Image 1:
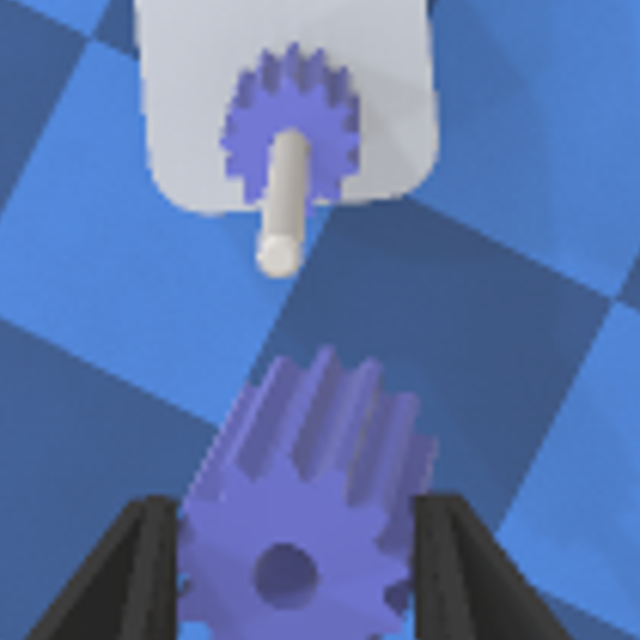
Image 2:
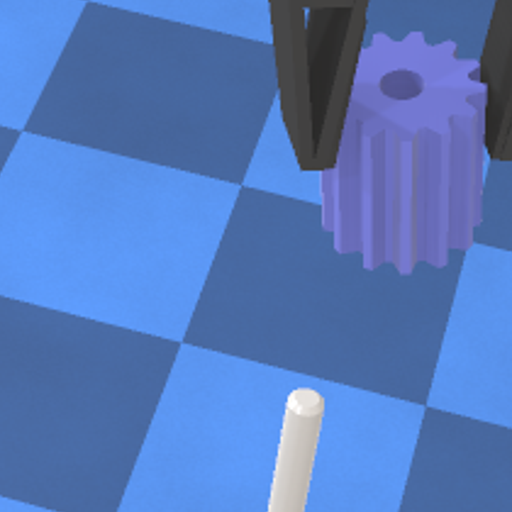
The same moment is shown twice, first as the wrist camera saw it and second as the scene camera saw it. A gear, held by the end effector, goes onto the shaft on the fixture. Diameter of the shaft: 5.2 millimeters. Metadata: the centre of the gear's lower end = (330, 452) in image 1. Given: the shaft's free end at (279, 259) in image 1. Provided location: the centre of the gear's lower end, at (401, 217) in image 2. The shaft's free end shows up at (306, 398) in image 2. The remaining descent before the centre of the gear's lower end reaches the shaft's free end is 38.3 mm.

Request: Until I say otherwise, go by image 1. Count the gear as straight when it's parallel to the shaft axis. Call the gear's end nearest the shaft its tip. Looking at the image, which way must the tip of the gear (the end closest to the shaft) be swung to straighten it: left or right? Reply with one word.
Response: left
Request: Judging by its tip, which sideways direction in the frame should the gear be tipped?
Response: Left
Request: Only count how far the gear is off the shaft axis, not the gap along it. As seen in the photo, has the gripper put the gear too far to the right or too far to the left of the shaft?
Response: It has put it too far to the right.
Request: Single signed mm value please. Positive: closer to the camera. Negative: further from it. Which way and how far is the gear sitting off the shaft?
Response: -4.4
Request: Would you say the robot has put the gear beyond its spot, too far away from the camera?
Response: Yes
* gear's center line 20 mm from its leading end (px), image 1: (291, 562)
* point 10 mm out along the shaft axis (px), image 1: (276, 290)
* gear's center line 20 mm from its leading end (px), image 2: (401, 99)
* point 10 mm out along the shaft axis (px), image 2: (316, 348)
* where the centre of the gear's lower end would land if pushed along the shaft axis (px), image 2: (358, 419)
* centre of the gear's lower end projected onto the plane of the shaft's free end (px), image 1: (332, 300)
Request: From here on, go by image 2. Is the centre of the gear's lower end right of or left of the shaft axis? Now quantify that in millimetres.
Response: right, 7.5 mm
